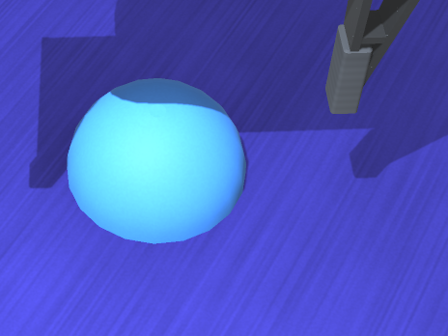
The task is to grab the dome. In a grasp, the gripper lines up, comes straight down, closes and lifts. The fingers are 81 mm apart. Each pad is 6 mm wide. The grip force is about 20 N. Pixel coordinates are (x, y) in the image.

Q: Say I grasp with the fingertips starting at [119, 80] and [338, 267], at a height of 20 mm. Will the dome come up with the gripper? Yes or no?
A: No
